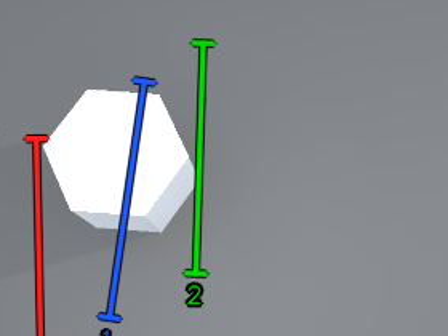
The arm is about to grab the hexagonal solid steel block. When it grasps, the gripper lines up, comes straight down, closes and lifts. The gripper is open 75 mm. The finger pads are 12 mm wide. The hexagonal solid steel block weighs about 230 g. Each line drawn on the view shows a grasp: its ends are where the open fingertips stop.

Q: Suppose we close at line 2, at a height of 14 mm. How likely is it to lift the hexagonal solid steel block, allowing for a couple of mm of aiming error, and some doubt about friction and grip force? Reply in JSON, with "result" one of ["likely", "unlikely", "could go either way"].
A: {"result": "unlikely"}
